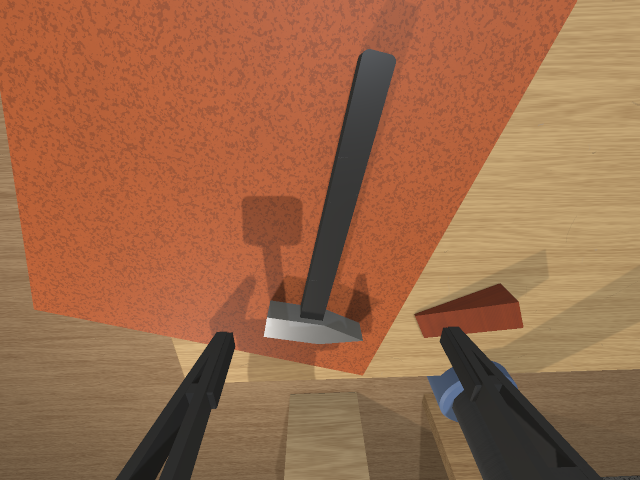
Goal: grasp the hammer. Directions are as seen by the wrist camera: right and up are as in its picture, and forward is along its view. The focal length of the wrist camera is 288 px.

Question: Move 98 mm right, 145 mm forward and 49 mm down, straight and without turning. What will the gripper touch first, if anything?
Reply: Nothing

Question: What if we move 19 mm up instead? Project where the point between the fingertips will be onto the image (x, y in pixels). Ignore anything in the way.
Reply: (338, 292)

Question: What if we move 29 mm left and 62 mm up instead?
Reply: (270, 194)

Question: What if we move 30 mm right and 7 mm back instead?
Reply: (412, 341)

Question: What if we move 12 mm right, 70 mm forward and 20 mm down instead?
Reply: (350, 331)
